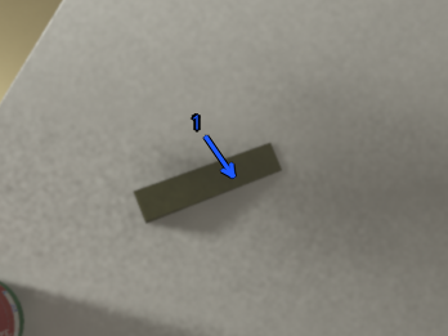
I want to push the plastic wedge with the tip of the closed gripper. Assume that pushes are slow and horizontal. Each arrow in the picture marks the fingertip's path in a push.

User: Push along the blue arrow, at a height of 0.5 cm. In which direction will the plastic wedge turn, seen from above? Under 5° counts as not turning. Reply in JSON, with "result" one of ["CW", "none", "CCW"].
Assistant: {"result": "CW"}
